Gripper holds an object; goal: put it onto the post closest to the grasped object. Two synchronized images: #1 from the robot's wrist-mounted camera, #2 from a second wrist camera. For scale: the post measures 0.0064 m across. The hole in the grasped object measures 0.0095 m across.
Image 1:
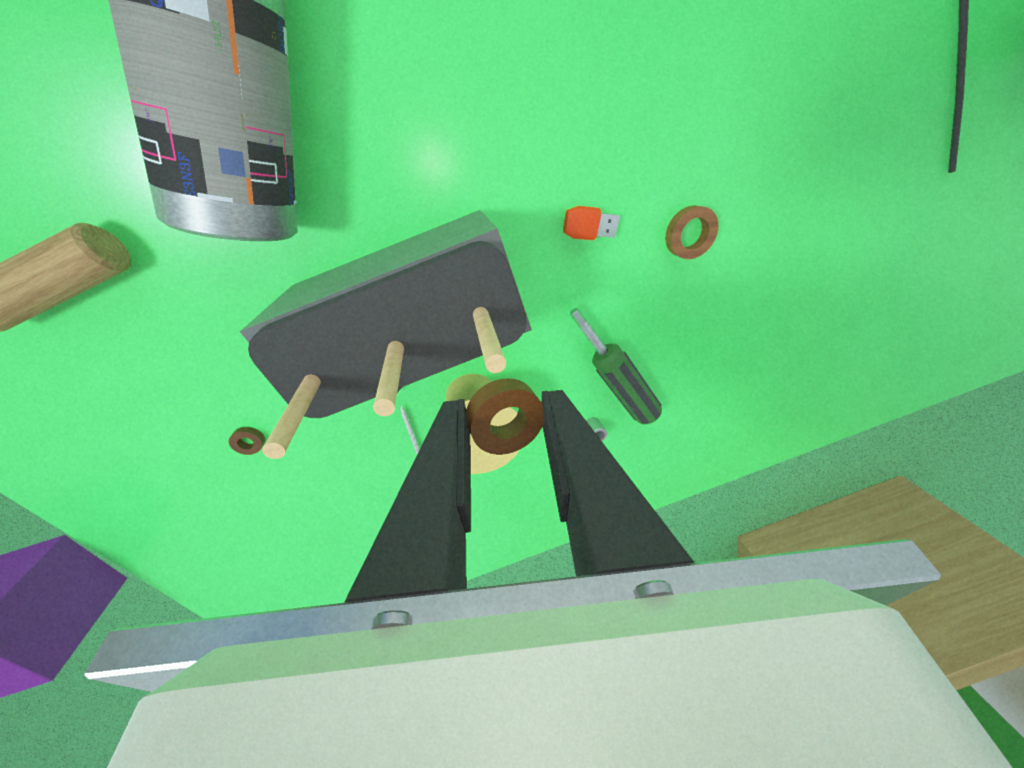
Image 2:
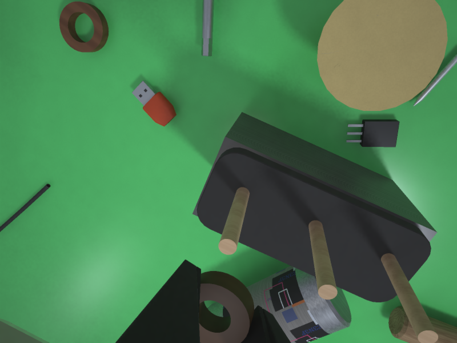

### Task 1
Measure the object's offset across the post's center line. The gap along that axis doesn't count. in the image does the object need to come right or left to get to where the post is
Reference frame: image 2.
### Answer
left

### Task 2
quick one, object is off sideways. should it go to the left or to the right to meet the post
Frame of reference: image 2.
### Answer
to the left

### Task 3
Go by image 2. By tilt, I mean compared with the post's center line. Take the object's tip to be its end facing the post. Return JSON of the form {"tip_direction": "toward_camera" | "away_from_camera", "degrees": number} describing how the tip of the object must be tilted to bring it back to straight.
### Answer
{"tip_direction": "toward_camera", "degrees": 4.1}

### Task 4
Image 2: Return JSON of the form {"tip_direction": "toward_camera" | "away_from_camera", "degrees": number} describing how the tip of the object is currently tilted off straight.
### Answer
{"tip_direction": "away_from_camera", "degrees": 4.1}

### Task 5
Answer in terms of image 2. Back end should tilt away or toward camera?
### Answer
away

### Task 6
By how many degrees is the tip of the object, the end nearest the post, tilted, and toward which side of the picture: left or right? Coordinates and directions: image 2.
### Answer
7.9° to the right

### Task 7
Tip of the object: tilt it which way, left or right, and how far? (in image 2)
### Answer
7.9° to the left

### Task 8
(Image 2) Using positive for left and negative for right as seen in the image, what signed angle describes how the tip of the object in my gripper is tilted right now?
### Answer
-7.9°
